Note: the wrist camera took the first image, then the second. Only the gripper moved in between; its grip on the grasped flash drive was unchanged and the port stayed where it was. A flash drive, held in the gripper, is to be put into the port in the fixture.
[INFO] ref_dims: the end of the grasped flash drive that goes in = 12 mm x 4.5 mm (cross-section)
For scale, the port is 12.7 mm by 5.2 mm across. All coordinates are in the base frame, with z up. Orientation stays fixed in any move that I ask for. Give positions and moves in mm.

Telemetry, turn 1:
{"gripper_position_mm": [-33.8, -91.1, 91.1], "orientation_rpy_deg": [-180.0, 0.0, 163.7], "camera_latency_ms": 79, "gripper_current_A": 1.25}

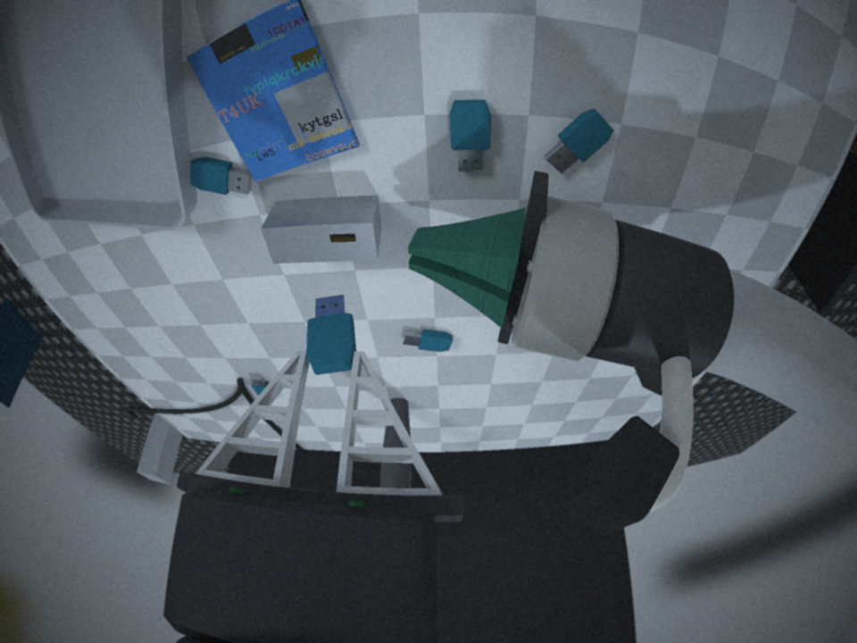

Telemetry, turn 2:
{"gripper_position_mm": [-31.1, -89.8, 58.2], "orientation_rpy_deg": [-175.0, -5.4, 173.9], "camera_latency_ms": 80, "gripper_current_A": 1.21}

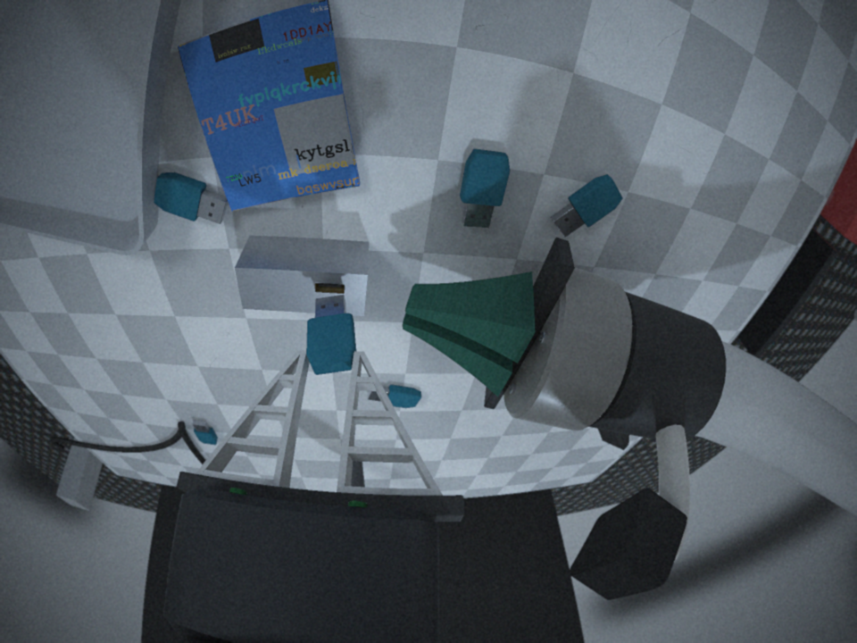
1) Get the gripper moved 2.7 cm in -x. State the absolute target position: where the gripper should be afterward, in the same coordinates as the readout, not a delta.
[-58.1, -89.8, 58.2]
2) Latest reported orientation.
[-175.0, -5.4, 173.9]
